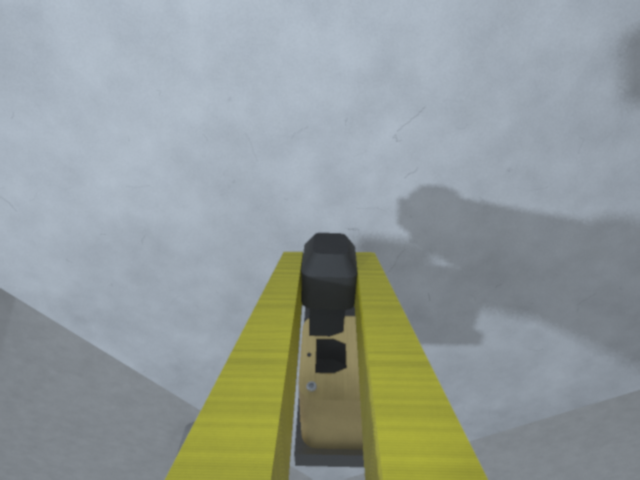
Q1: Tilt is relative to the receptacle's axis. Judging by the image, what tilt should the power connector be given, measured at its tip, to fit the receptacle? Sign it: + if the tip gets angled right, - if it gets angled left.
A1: 2°
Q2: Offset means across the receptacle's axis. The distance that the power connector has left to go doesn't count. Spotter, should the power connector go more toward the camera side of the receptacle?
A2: No
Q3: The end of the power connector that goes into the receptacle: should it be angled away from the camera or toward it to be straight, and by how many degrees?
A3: Away from the camera, 6°
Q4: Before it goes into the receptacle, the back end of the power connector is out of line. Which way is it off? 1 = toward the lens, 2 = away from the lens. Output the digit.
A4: 2
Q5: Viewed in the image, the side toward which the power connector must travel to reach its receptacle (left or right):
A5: Right
